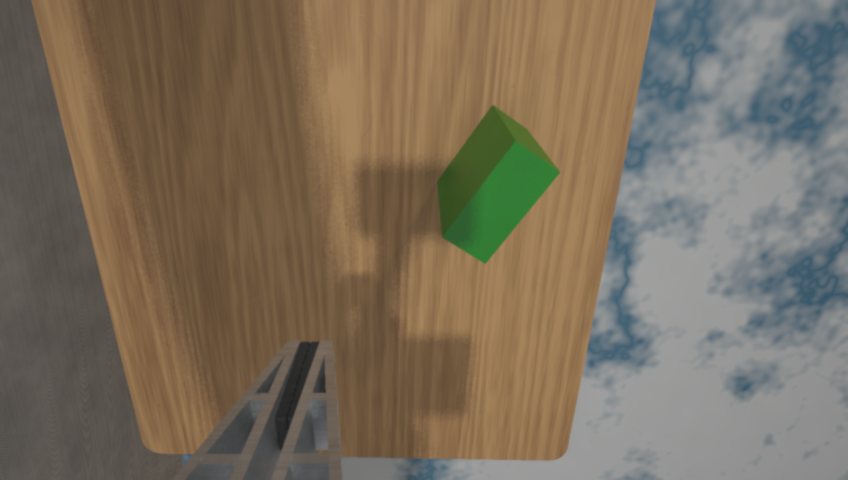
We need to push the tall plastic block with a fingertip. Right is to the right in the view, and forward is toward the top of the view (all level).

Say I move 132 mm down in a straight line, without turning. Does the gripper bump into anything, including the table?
No
